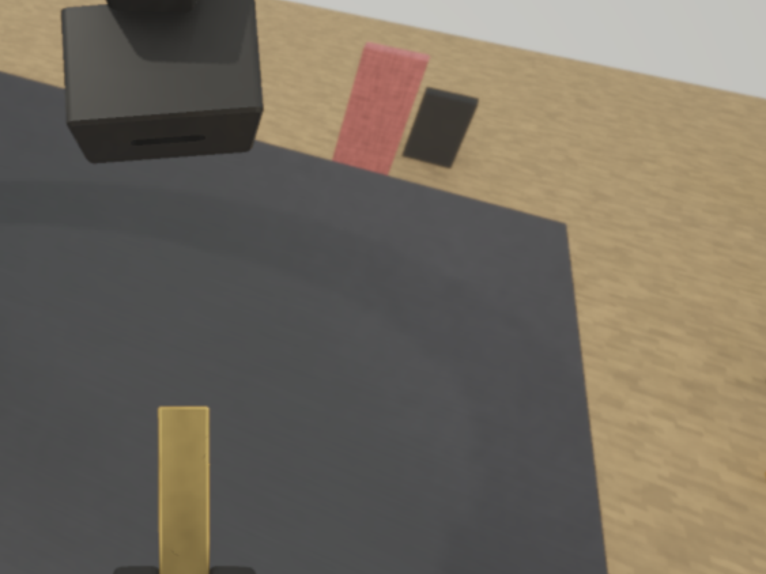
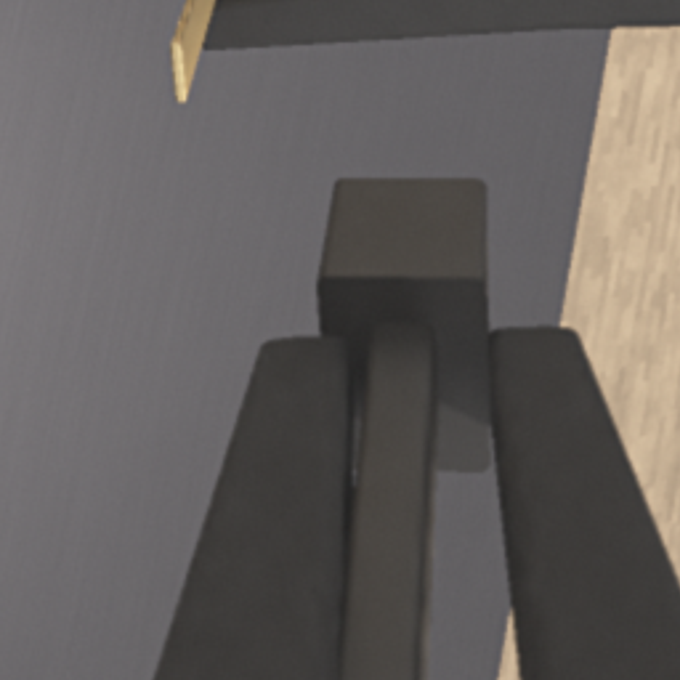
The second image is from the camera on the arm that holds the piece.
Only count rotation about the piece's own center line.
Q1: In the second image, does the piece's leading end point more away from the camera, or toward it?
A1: Away
